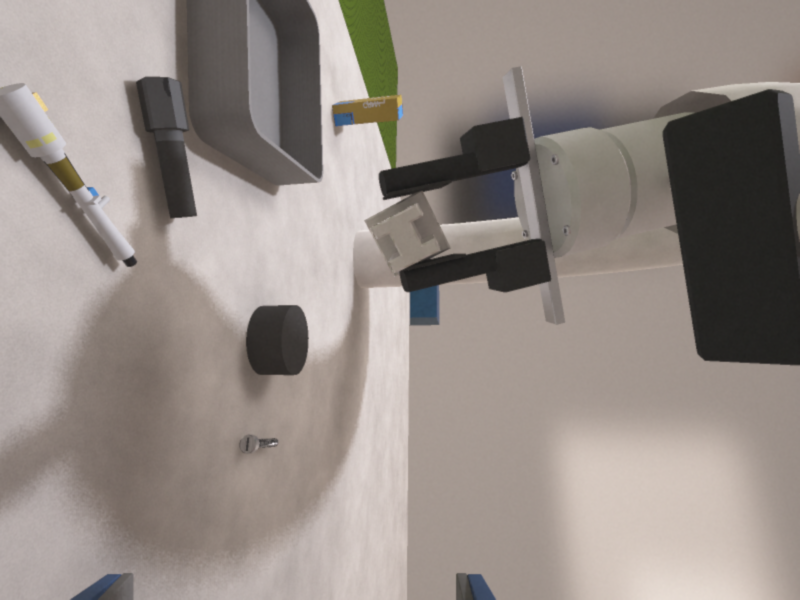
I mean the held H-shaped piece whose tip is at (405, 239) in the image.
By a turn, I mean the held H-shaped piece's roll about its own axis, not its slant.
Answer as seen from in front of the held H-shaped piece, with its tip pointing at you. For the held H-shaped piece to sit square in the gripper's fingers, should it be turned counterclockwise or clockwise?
Clockwise
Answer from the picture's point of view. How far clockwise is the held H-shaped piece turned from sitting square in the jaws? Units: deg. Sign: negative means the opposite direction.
-15
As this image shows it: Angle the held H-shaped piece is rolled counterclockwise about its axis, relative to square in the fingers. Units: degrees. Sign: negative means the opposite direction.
15
